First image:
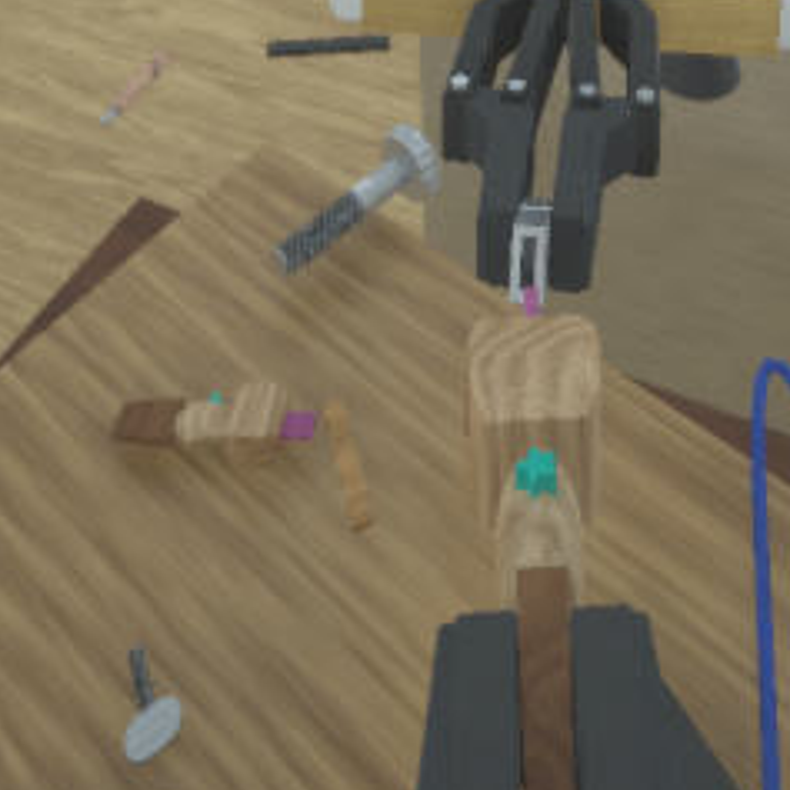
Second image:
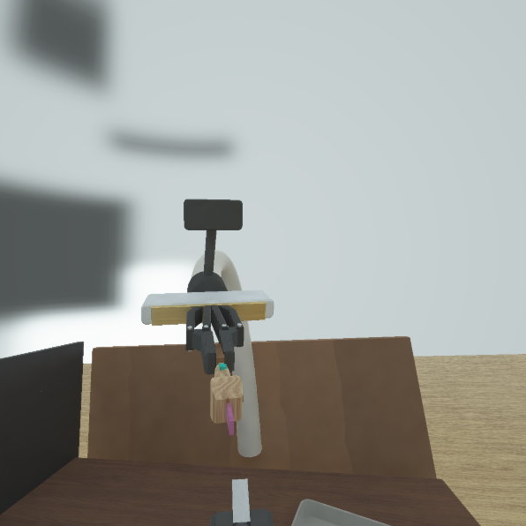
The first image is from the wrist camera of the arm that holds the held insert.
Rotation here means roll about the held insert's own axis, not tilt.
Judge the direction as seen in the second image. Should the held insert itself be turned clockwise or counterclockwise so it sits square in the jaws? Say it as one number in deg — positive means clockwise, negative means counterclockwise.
0.0
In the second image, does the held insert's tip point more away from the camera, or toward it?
toward
